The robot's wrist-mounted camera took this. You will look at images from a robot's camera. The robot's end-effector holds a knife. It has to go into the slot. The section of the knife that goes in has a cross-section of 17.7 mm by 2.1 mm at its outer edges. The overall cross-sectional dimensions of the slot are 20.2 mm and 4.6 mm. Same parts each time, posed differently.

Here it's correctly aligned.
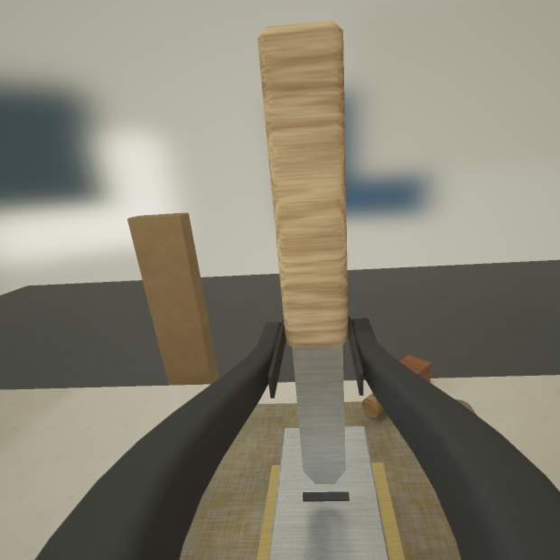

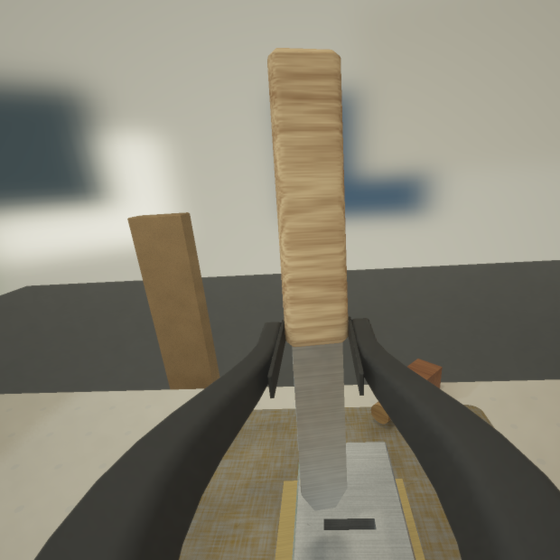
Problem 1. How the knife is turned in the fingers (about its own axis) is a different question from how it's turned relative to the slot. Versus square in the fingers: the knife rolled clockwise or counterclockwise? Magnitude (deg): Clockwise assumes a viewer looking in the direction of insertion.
11° counterclockwise

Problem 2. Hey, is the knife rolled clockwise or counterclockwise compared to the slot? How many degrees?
11° counterclockwise

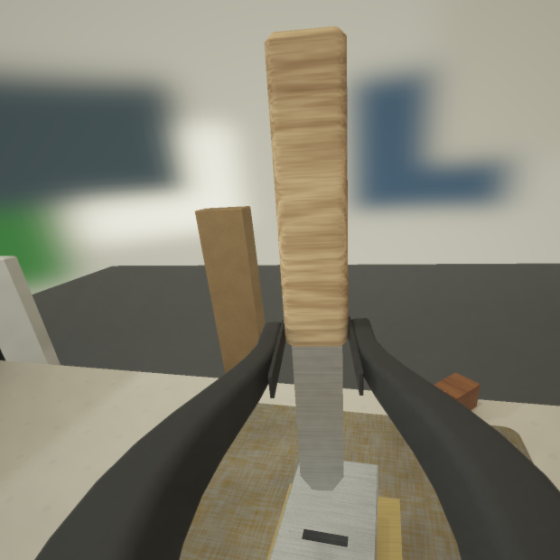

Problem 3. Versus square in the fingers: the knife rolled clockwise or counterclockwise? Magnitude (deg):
3° clockwise

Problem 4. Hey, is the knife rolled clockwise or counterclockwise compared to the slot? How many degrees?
8° counterclockwise

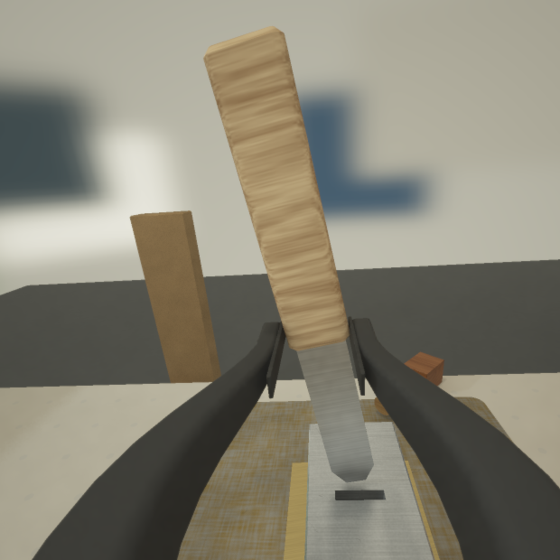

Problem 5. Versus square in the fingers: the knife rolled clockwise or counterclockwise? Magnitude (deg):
0°

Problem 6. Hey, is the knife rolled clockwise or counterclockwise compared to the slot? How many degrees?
0°

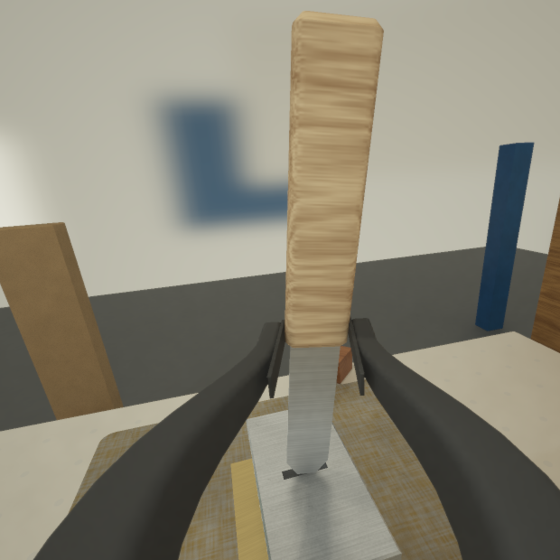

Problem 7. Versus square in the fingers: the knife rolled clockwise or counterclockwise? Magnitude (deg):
10° counterclockwise

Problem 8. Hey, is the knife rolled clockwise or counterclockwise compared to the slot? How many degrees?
8° clockwise
